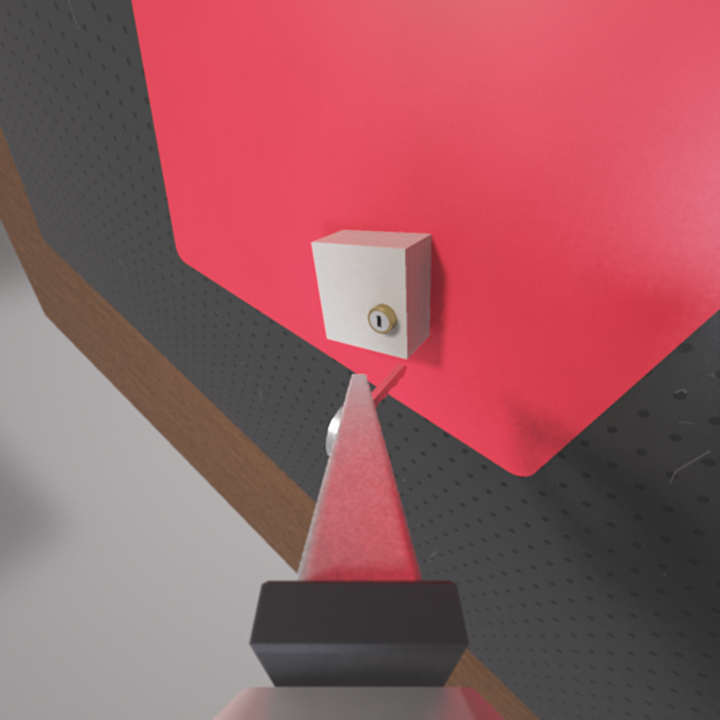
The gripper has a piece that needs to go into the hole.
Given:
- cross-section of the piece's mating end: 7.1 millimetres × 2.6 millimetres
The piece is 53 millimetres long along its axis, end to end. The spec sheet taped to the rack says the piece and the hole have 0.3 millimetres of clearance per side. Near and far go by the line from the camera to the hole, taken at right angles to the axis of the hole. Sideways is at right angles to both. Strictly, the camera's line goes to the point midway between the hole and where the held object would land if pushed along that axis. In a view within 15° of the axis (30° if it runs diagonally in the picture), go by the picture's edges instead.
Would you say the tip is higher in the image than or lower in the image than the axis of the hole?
lower
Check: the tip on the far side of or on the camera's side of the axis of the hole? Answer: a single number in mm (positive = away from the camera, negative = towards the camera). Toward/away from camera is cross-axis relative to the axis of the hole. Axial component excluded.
-31.6
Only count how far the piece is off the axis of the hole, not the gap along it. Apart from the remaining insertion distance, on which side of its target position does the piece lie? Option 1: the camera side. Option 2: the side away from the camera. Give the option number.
1
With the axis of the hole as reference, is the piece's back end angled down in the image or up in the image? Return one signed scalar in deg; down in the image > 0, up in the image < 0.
+1
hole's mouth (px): [379, 321]
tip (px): [404, 367]
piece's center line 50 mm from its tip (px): [335, 445]
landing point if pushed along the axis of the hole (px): [444, 324]
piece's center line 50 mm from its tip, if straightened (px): [333, 444]
